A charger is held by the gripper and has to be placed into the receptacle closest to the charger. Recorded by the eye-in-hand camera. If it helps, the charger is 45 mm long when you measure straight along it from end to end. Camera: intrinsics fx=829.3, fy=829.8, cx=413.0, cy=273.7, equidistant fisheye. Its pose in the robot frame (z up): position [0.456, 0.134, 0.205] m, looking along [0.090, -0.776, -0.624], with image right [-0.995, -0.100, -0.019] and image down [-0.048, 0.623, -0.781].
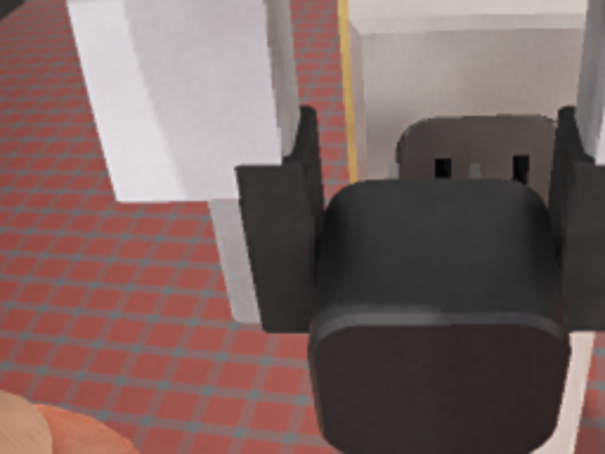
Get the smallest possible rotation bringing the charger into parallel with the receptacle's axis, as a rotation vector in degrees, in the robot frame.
[4, 1, 4]

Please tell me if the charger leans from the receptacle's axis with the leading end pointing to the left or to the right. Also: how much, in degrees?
Right, 4°

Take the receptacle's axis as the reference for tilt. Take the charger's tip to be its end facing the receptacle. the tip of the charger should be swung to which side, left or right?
left

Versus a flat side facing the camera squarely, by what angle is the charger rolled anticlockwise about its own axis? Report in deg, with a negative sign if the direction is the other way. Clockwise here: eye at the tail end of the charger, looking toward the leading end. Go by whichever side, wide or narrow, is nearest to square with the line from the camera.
-2

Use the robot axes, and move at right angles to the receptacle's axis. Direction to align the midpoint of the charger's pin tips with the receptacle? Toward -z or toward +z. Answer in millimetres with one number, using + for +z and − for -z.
-0.7

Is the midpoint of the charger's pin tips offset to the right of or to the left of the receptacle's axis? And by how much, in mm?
Left, 7.6 mm

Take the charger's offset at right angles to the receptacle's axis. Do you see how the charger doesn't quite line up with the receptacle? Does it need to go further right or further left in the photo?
It needs to go further right.

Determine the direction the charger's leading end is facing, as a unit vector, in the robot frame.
[0.09, -0.99, 0.07]

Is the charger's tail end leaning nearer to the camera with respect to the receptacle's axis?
No

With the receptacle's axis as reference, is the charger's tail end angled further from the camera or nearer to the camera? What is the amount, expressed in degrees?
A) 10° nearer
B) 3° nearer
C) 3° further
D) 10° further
C

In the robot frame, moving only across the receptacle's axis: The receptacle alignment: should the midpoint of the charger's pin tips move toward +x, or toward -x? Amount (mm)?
-x, 7.7 mm

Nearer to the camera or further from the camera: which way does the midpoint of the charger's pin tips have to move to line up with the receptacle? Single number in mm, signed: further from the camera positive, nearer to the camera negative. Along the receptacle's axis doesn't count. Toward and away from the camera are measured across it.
2.0

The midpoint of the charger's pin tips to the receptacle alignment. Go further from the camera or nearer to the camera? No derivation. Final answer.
Further
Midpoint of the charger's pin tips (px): (434, 177)
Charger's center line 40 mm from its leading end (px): (438, 367)
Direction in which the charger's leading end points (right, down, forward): [0.01, -0.68, 0.74]
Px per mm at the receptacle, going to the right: 6.2

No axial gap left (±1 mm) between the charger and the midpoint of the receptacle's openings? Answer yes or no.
Yes
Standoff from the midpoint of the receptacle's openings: 0.8 mm
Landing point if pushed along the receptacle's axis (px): (433, 175)
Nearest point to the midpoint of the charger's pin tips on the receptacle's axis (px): (482, 179)
